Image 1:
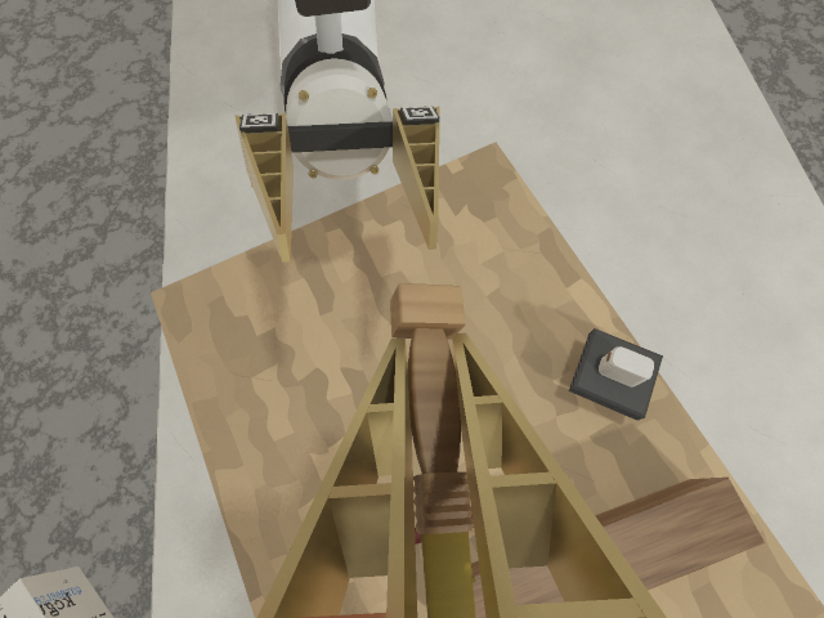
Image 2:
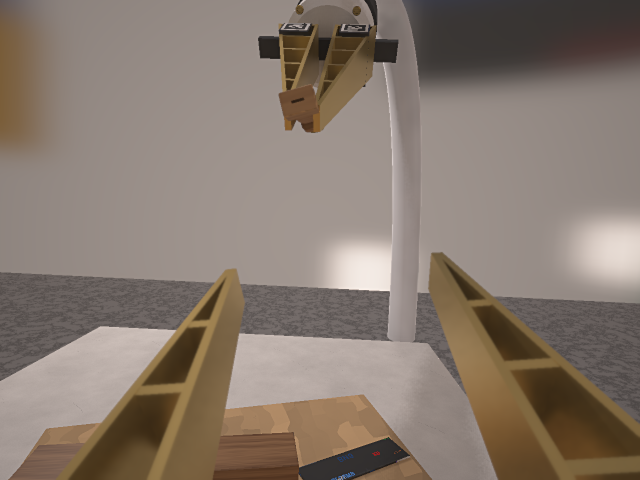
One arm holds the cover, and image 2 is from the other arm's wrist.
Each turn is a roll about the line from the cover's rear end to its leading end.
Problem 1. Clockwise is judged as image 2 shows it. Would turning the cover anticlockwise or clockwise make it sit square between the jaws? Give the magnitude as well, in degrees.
17° clockwise
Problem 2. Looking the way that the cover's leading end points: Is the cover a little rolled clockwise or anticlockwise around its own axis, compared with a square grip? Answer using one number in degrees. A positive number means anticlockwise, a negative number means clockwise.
-17
